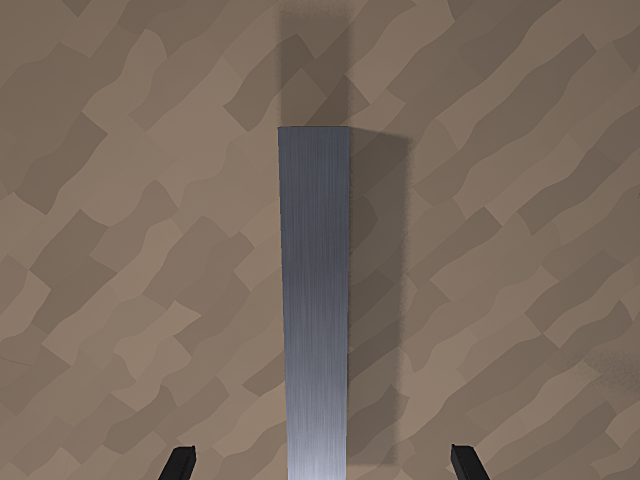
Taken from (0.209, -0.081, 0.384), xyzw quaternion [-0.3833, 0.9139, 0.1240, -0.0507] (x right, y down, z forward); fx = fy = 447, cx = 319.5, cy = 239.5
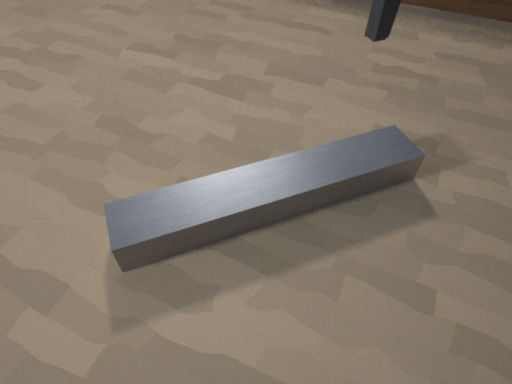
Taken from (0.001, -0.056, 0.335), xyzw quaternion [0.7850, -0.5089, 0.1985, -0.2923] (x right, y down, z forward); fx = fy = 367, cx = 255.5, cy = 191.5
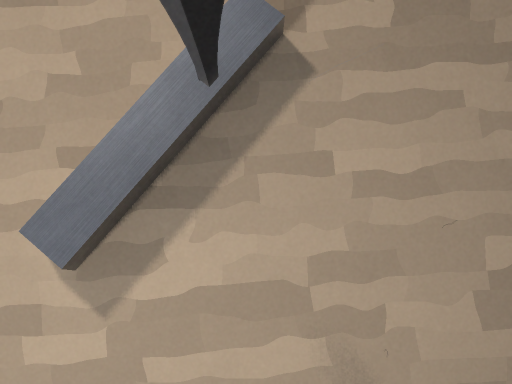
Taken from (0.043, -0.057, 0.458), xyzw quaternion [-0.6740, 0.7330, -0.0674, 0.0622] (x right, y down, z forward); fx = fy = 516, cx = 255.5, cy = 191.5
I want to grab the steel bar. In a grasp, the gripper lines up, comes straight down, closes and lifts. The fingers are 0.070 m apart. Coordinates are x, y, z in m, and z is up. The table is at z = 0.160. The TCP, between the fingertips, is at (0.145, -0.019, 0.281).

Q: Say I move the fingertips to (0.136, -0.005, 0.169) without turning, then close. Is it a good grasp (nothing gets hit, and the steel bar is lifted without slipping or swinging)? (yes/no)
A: yes

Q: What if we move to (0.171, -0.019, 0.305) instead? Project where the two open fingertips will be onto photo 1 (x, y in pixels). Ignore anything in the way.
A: (73, 461) and (403, 460)
